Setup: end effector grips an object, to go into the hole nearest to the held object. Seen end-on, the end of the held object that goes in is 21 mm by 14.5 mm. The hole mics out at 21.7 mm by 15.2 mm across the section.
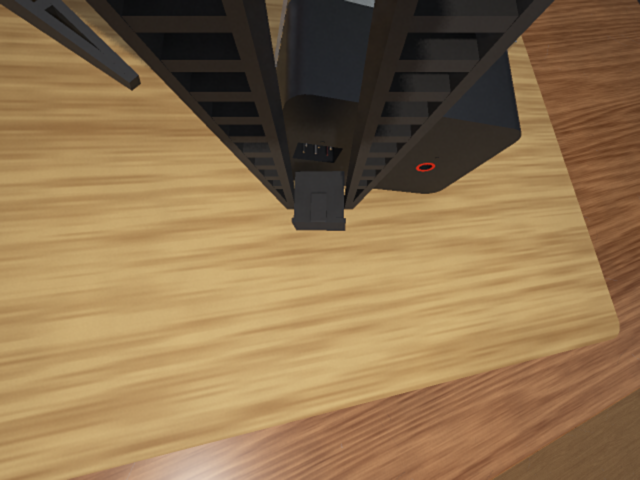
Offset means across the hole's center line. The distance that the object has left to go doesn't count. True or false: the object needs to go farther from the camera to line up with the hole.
True
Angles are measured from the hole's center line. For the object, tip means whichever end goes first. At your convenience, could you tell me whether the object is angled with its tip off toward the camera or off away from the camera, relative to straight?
Toward
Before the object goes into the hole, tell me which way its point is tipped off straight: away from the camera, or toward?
Toward
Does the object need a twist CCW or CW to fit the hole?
It needs an 18° twist CW.
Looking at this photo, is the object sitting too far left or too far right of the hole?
It's sitting too far right.
